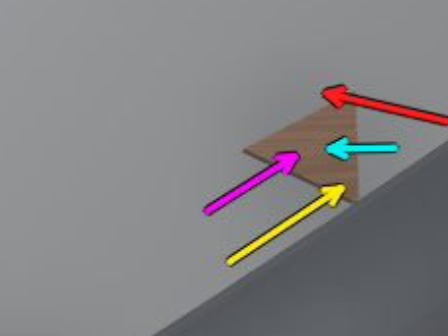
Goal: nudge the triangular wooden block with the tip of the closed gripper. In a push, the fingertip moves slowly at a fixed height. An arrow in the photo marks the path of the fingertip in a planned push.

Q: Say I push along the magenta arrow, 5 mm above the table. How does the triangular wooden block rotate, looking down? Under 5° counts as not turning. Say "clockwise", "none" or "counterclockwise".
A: clockwise
